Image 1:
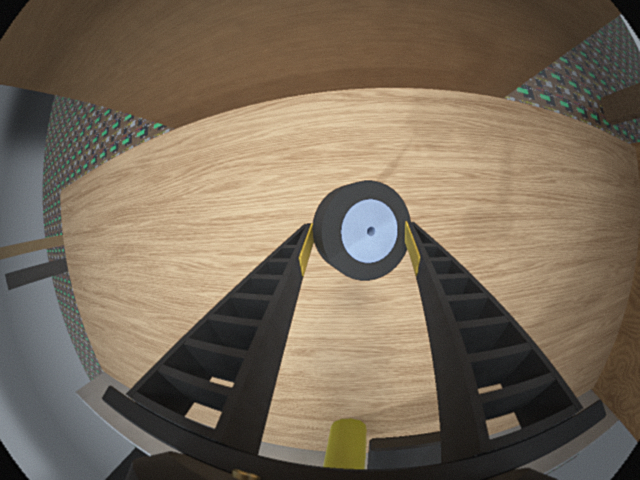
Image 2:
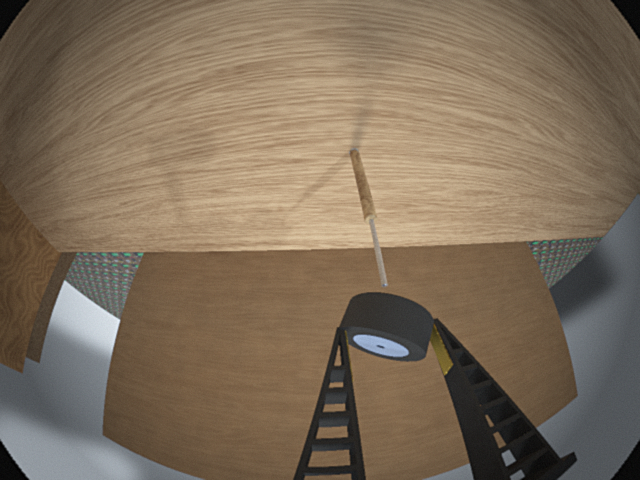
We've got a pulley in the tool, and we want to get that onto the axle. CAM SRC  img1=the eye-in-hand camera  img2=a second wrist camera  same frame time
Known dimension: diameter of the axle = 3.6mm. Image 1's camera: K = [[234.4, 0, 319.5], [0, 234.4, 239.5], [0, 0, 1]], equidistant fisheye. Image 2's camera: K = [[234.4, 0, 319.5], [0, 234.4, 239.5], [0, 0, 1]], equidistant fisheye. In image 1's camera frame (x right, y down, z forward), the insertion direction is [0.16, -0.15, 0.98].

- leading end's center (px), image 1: (354, 228)
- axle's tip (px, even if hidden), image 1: (354, 219)
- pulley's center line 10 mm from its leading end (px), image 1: (362, 229)
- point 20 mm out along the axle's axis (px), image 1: (353, 221)
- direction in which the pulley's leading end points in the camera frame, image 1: [-0.27, -0.11, 0.96]
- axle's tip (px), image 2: (384, 286)
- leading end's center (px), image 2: (390, 314)
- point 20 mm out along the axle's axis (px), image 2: (390, 318)
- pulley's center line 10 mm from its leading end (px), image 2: (385, 331)
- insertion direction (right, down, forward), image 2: [-0.03, -0.79, 0.62]
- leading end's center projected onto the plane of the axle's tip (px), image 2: (385, 283)
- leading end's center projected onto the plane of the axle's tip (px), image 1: (355, 225)

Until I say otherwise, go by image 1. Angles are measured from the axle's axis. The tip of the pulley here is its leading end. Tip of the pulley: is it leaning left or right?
Left.

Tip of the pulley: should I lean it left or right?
Right.

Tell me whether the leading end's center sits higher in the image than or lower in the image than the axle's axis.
lower

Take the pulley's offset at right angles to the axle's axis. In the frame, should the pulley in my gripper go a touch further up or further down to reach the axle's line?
up

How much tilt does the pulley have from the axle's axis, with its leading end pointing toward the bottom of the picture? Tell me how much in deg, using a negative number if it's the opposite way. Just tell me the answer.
1.7

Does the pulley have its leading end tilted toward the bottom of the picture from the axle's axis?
yes

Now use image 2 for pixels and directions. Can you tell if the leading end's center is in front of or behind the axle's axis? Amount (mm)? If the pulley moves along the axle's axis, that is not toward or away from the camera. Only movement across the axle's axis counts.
3.8 mm in front

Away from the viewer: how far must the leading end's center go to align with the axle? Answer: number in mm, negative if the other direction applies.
3.8
